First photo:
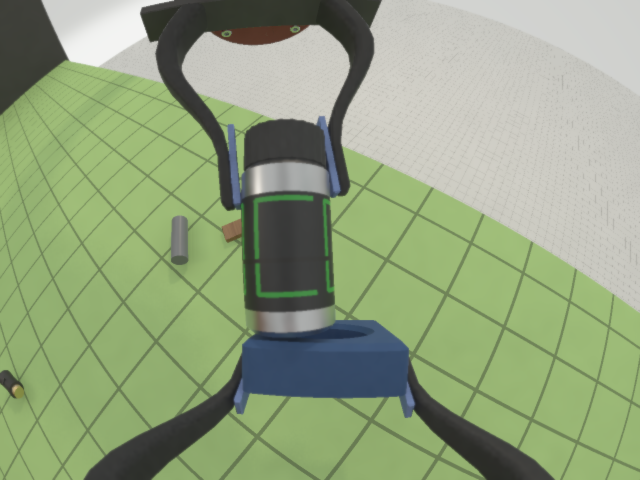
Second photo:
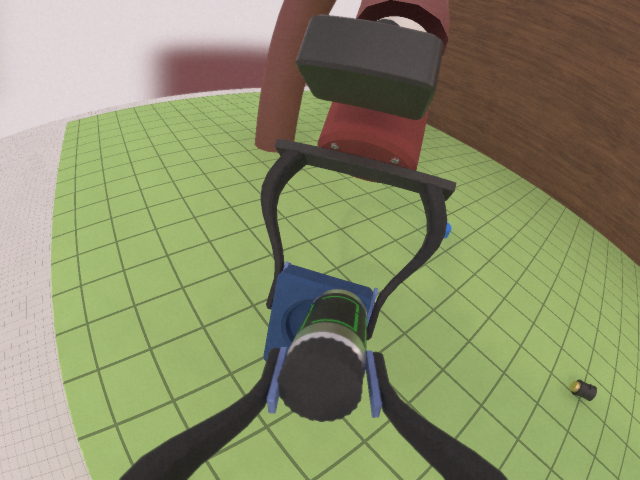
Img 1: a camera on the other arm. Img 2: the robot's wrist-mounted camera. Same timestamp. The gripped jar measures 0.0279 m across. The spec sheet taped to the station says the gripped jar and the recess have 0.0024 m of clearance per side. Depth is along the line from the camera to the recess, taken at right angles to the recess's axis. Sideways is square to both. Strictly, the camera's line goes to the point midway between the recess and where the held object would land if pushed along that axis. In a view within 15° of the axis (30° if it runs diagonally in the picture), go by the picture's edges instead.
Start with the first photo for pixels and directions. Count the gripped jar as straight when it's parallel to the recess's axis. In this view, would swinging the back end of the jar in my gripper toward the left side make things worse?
Yes

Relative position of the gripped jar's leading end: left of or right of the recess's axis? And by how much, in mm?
left, 11 mm

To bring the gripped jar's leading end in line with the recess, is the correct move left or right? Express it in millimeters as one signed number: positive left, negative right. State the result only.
-11

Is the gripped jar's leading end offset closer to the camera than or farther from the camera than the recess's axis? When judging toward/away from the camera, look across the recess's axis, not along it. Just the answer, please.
closer

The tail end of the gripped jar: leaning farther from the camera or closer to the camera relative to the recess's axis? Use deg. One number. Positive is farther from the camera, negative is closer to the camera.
-4
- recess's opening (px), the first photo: (322,329)
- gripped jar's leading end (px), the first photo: (291,328)
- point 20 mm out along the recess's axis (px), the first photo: (324,274)
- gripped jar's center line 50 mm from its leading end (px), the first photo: (284,170)
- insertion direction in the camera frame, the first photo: [-0.02, 0.99, -0.14]
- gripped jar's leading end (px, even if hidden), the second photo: (338,315)
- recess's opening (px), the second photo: (314,331)
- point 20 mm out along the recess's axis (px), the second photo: (303,351)
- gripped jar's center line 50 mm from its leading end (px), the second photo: (324,370)
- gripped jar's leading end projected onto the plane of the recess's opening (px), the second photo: (339,312)
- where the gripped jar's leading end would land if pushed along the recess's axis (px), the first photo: (291,336)
